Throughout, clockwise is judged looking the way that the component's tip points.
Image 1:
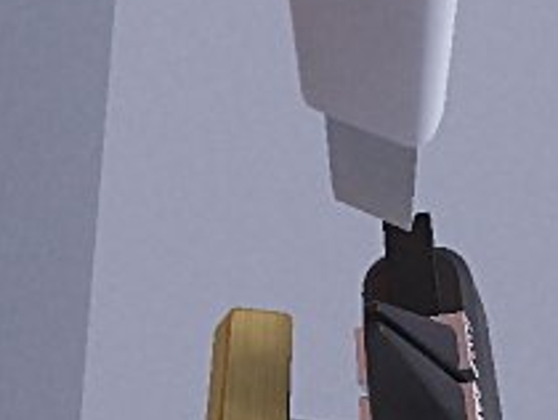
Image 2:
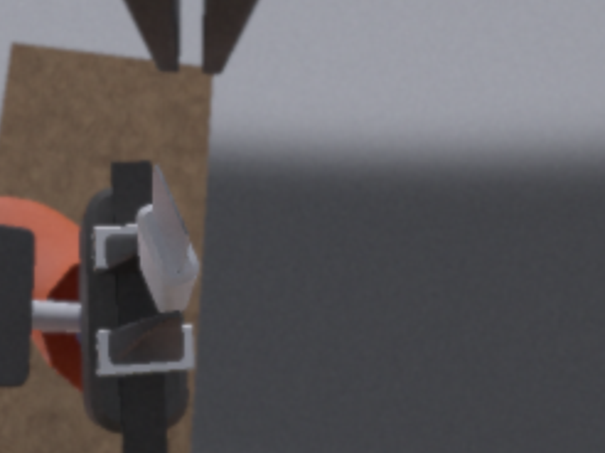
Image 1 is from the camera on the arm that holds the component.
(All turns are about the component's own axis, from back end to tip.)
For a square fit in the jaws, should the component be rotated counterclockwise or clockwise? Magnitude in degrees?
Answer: Counterclockwise, 20°
